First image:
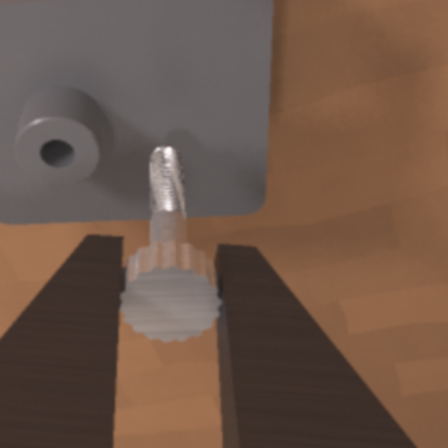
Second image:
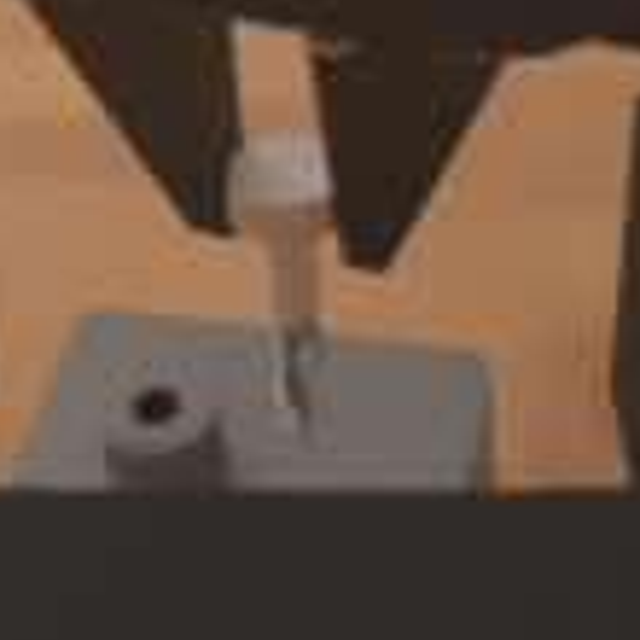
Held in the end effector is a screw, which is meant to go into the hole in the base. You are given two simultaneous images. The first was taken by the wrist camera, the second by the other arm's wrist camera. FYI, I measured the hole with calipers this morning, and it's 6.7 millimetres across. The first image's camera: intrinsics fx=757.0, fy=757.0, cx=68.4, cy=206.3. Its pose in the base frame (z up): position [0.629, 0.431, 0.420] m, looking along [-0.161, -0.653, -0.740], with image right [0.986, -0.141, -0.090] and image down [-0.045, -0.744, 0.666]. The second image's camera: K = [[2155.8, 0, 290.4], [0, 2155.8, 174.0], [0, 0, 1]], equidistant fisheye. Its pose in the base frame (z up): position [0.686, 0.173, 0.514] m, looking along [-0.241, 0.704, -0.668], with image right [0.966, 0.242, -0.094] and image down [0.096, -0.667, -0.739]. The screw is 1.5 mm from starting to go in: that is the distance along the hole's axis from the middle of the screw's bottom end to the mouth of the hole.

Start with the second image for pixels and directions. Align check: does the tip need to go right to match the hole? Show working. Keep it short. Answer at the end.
Tip at (303, 428), hole at (155, 406)
Gap along the axis ≈ 1.5 mm
Pushed straight in, it lands at (304, 435)
Its miss has a component of 141.2 px right
Scale that way ≈ 7.78 px/mm
Offset = 141.2 / 7.78 = 18.1 mm
Answer: no
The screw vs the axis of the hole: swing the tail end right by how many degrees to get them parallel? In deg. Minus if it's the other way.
-4
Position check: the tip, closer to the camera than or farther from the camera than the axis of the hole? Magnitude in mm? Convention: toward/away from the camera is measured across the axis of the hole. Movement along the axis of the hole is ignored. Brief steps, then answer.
The second image: tip at (303, 428), hole at (155, 406)
The first image: tip at (166, 159), hole at (57, 153)
Let g be the gap along the axis, d the offset away from the second image's camera, and s the offset to the right in the second image
s ≈ 18.2 mm
In the second image it looks -6.5 mm out along the axis: 0.68 g + 0.73 d - 0.04 s = -6.5
In the first image it looks -2.3 mm out along the axis: 0.62 g - 0.61 d - 0.49 s = -2.3
Solving: g = 1.5 mm, d = -9.3 mm
Answer: closer, 9.3 mm
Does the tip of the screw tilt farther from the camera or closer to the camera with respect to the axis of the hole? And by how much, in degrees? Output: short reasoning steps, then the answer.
If it were straight, the screw would be seen about 41° from end-on
It's seen about 48° from end-on
Its tail end leans 48 - 41 = 7° farther from the camera, so its tip points closer to the camera
Answer: closer, 7°
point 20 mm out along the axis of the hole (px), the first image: (45, 226)
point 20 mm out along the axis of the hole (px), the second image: (133, 298)
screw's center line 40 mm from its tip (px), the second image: (287, 170)
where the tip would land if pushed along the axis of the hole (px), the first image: (166, 154)
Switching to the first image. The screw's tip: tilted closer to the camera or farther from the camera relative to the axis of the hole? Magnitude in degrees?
farther, 7°
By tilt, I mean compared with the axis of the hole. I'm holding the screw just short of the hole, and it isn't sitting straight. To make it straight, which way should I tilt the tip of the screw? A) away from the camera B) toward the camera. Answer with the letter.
B
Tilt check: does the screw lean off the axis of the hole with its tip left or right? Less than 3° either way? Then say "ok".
ok
